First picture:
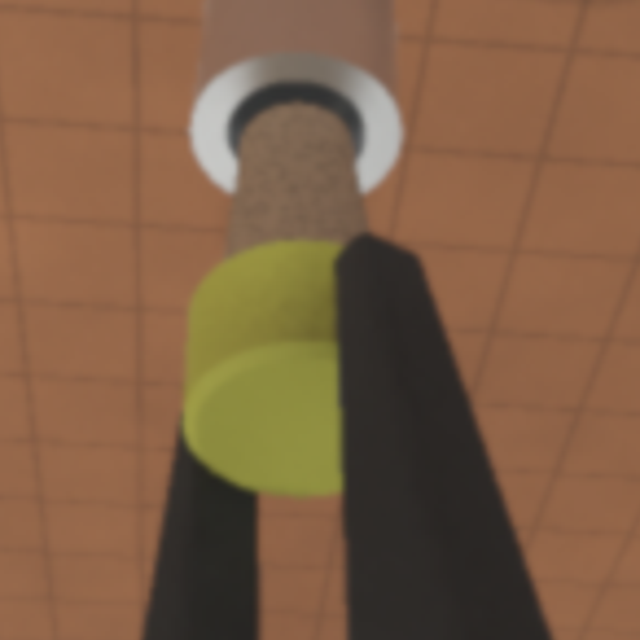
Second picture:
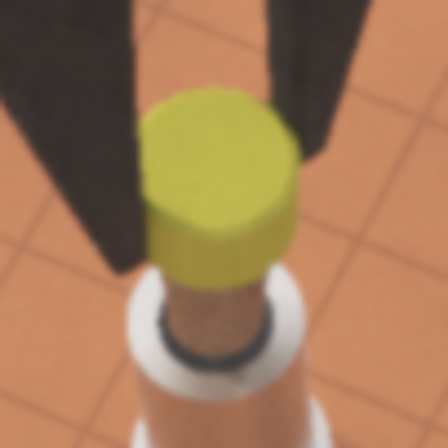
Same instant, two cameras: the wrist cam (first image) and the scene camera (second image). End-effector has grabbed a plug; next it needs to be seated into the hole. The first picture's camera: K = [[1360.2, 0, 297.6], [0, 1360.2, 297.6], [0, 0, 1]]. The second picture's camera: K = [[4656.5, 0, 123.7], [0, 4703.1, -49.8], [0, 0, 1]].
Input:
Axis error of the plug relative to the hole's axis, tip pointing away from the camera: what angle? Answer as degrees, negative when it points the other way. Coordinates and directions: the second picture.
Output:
-1
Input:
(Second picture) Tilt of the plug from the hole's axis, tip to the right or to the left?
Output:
left
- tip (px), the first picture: (296, 149)
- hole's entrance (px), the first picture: (296, 135)
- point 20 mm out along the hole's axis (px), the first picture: (292, 272)
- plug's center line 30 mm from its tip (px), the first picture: (301, 358)
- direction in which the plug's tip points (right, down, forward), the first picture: [-0.02, -0.71, 0.70]
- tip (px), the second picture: (215, 313)
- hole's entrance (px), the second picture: (215, 320)
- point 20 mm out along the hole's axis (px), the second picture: (206, 247)
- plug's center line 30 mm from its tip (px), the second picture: (213, 194)
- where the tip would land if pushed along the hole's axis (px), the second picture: (215, 320)
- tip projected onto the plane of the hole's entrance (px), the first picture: (296, 136)
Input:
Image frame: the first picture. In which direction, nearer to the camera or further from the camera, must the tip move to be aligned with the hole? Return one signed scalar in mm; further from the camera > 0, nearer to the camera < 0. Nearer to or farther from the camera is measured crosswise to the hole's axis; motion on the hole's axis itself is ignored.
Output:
-0.1
